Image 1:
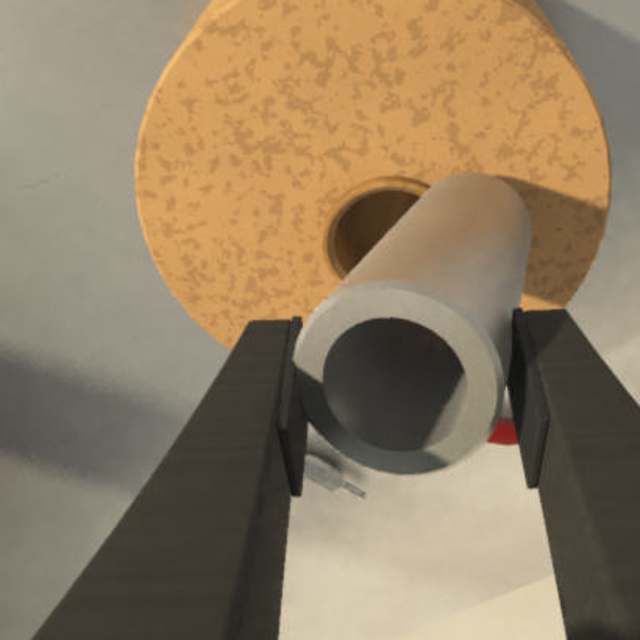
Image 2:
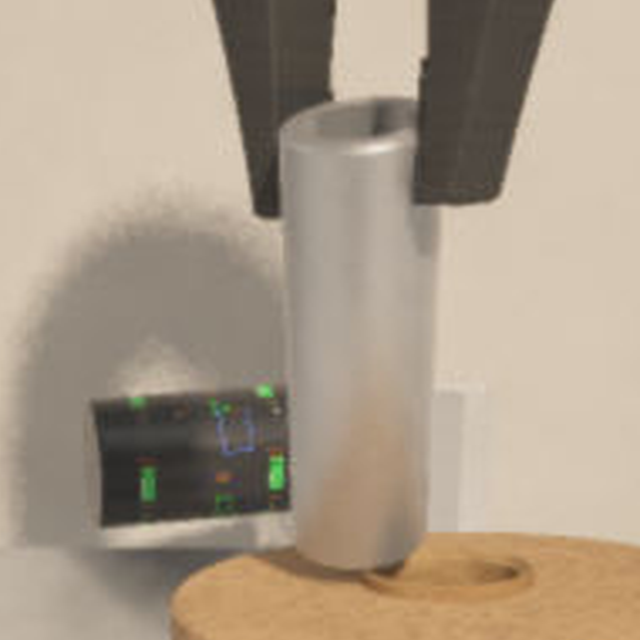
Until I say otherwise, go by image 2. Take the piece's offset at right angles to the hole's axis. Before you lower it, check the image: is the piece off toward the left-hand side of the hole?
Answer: Yes

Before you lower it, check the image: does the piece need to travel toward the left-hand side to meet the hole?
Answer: No

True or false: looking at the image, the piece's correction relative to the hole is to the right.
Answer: True

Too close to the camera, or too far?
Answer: Too far.

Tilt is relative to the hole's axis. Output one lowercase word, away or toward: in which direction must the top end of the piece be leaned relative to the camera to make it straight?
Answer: away

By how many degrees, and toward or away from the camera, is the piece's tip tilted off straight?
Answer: 21 degrees, away from the camera.

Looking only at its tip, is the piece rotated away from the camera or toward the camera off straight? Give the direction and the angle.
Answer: Away from the camera, 21°
